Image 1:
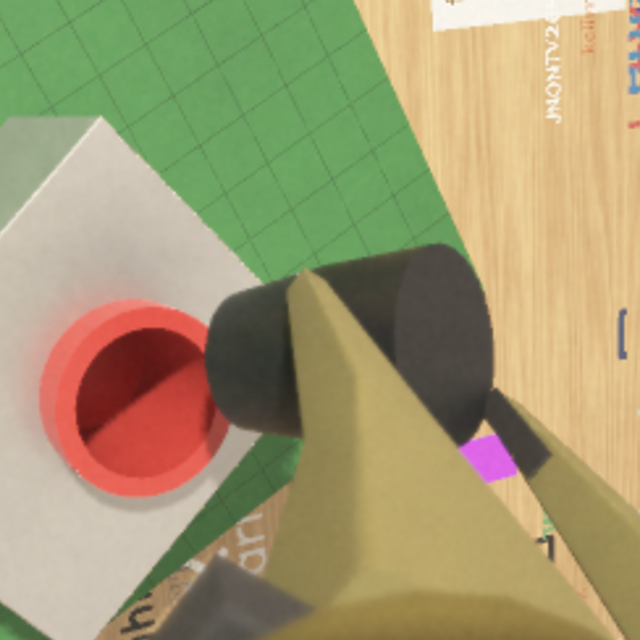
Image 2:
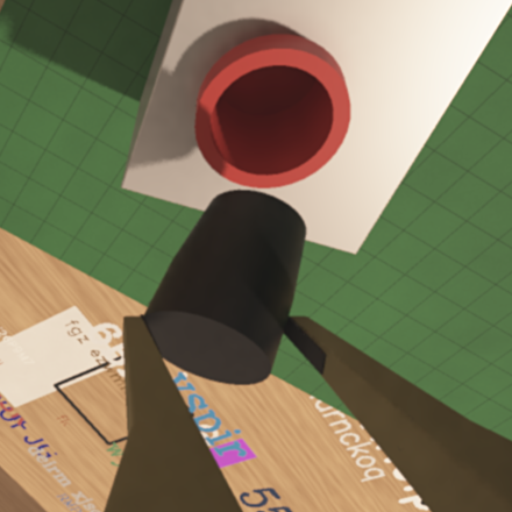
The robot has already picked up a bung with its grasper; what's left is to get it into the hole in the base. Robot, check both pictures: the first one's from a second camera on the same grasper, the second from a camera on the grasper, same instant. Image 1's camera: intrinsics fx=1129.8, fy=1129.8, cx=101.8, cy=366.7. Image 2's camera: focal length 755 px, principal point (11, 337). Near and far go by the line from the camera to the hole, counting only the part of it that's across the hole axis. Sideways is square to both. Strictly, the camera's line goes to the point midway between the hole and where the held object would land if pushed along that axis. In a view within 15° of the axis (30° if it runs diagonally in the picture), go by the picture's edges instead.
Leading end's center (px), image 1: (248, 361)
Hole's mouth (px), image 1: (148, 403)
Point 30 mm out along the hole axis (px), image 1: (212, 441)
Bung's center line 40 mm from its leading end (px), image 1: (446, 346)
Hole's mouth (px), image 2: (270, 122)
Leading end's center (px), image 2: (256, 222)
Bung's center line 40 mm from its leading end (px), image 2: (203, 349)
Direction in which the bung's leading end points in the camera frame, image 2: [0.44, -0.83, 0.34]
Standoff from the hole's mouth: 25.2 mm
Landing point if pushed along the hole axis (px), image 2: (254, 175)
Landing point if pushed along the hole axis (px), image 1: (191, 337)
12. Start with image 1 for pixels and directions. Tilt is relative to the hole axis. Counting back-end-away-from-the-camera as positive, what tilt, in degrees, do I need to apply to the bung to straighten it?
-18 degrees
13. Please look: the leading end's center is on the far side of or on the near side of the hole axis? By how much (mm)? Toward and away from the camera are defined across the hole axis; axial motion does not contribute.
Far side, 2.2 mm
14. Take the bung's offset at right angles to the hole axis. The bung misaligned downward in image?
No
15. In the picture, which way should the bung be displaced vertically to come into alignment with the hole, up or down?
Down
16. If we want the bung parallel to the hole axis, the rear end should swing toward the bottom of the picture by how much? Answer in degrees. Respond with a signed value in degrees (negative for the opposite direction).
22
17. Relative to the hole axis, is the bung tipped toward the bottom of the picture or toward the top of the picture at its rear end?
Up
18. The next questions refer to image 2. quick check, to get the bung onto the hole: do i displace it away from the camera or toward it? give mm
toward the camera, 15.6 mm
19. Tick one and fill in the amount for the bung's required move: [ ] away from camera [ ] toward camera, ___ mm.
Toward camera, 15.6 mm
